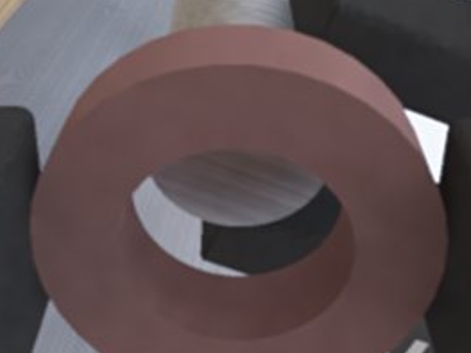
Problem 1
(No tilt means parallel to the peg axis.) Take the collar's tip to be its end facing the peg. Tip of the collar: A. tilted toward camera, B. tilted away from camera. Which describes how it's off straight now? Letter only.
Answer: B
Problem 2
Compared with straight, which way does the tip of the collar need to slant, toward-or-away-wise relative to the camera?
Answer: Toward the camera
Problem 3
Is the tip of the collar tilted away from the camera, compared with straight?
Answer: Yes
